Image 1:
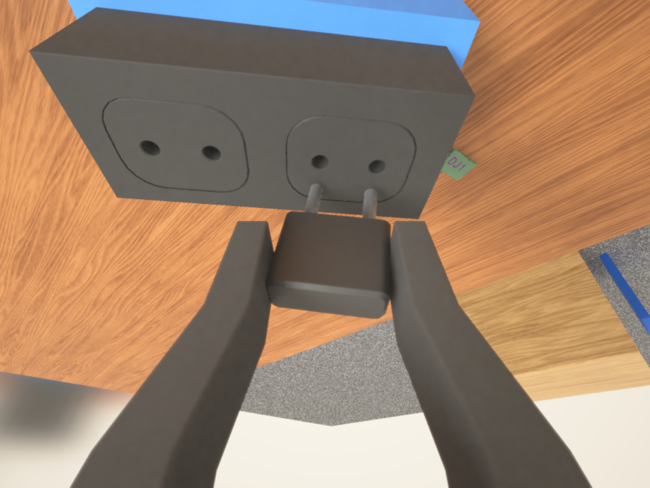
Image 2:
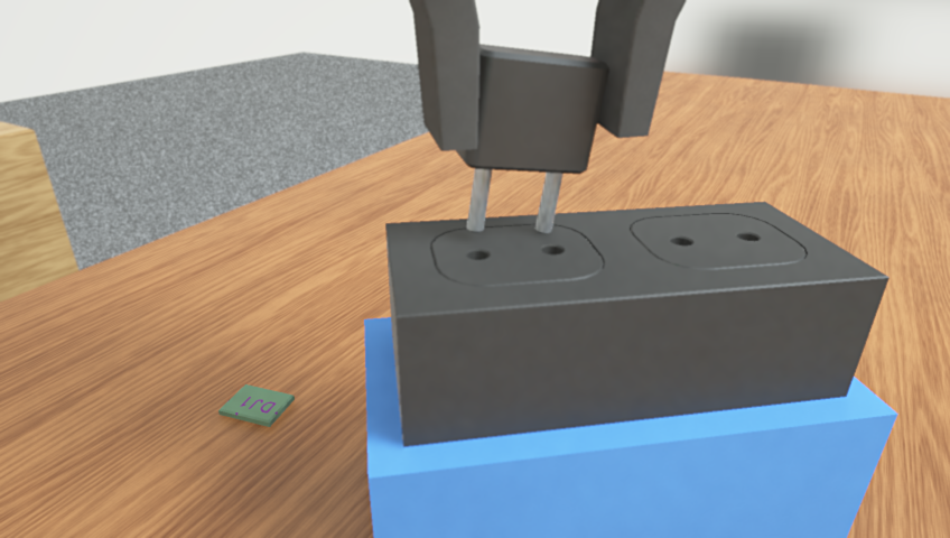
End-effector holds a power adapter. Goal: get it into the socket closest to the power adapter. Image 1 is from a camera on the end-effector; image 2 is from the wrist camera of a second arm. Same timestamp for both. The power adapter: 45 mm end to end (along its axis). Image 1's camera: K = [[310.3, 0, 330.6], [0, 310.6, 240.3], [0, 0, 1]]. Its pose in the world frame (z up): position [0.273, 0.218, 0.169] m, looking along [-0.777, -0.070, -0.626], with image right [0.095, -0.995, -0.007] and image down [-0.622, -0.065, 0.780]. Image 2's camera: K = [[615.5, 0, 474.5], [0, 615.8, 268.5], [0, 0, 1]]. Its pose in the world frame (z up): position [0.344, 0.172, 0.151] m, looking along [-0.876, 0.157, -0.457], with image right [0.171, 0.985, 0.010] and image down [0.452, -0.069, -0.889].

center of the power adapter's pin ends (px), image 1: (343, 190)
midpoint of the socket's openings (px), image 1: (349, 165)
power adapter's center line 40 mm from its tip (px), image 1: (328, 288)
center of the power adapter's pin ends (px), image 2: (509, 230)
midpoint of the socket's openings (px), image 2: (515, 251)
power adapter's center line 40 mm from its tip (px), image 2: (536, 73)
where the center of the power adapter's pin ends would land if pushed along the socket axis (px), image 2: (509, 236)
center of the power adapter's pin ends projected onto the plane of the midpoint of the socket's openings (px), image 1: (343, 187)
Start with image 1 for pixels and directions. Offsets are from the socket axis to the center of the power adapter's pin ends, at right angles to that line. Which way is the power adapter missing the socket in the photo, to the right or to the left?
It's missing it to the left.
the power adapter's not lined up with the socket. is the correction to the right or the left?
to the right
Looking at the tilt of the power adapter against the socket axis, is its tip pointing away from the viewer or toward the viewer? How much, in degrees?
away, 1 degree
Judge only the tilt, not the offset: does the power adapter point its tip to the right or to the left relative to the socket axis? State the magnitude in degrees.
right, 7 degrees
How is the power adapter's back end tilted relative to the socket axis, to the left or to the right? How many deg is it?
left, 7 degrees
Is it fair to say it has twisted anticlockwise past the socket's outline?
Yes
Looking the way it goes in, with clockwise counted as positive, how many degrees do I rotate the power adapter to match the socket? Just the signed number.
+5
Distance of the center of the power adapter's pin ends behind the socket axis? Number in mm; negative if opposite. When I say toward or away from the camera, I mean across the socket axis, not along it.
+9.3
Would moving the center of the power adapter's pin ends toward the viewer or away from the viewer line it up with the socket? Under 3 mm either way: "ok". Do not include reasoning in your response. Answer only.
toward
